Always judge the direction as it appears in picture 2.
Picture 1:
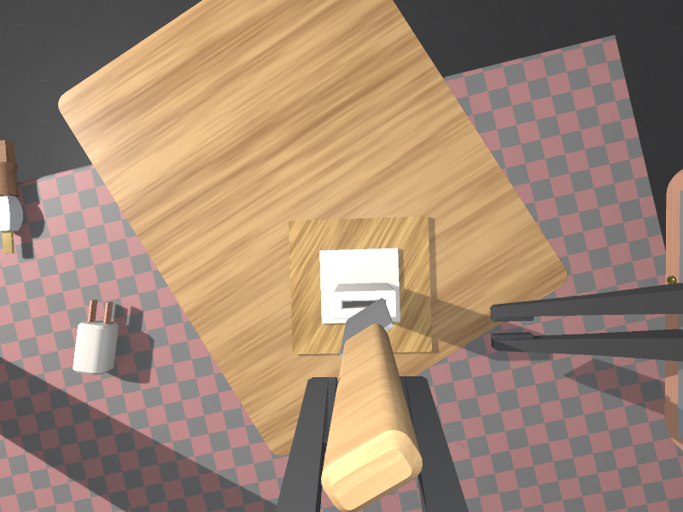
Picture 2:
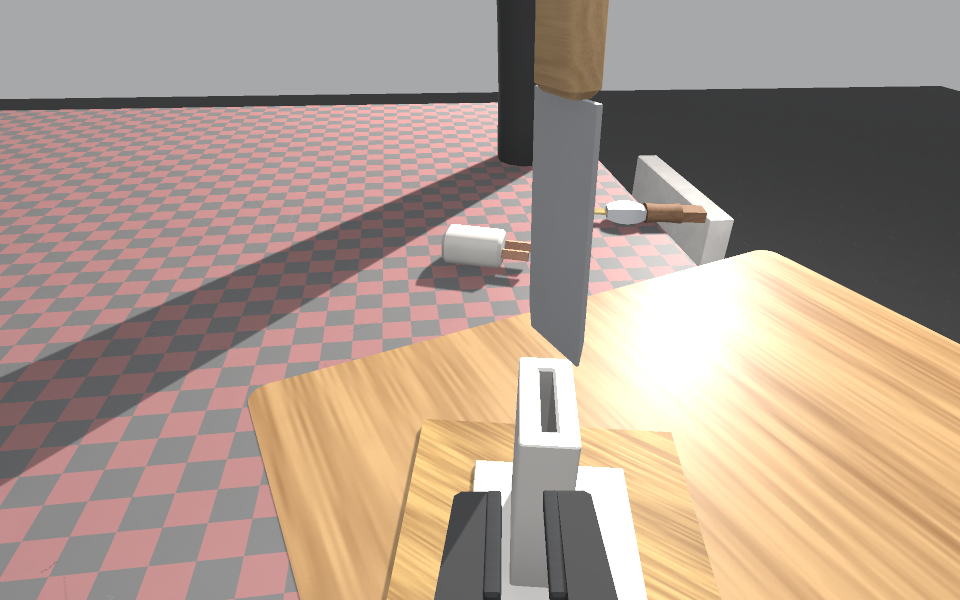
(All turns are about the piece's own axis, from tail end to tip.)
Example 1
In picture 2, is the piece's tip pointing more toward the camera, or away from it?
away
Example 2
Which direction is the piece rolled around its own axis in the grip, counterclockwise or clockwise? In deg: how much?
counterclockwise, 31.0°
